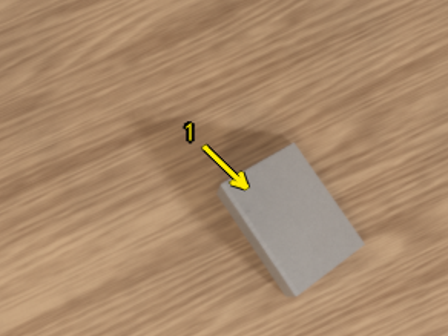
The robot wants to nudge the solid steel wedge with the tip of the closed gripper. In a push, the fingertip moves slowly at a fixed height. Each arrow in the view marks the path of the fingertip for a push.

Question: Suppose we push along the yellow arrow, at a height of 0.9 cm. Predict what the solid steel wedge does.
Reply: It slides along with almost no turn.
